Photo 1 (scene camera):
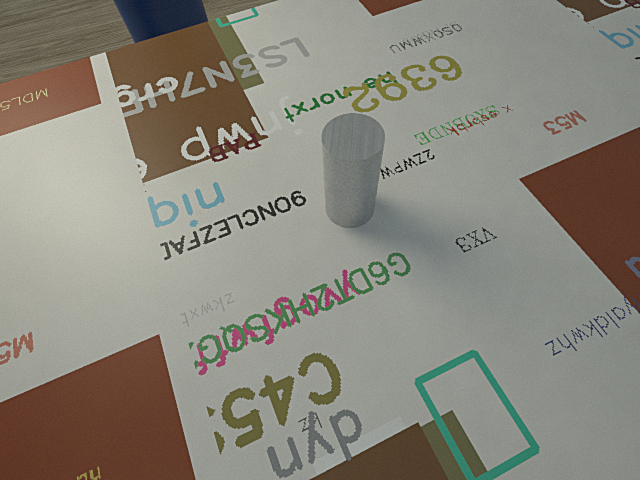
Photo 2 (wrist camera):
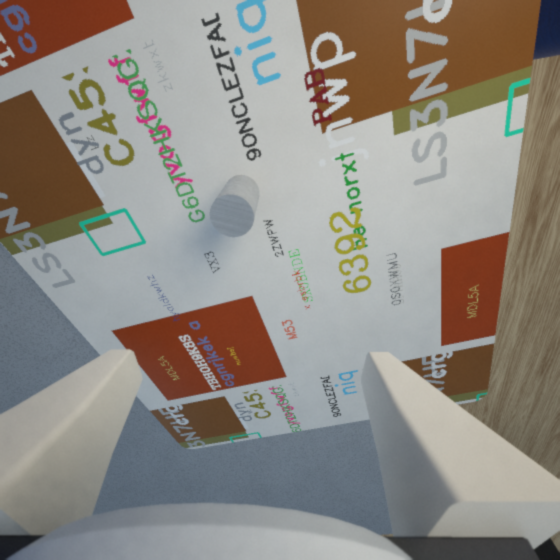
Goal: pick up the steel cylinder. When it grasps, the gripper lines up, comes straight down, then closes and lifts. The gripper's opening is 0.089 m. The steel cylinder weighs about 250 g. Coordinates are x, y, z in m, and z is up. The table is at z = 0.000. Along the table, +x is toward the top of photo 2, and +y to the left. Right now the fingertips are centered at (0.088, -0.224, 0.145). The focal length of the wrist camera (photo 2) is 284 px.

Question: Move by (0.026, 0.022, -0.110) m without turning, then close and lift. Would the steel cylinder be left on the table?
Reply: No.

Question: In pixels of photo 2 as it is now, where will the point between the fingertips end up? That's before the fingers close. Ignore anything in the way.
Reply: (231, 211)

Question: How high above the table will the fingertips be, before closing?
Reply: 0.035 m

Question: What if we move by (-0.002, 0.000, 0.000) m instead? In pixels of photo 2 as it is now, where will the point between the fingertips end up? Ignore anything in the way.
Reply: (251, 368)

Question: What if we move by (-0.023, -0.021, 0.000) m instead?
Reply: (302, 401)

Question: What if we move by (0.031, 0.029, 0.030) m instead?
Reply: (117, 373)

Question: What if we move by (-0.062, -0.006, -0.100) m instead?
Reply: (273, 321)
